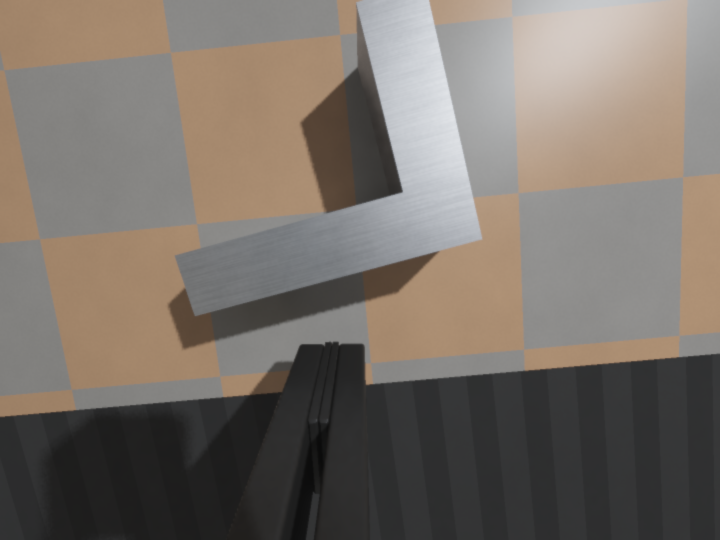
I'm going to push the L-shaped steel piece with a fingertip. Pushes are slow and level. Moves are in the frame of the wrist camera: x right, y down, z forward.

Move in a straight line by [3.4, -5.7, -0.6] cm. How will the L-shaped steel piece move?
It slides, and turns counterclockwise by about 15° (seen from above).
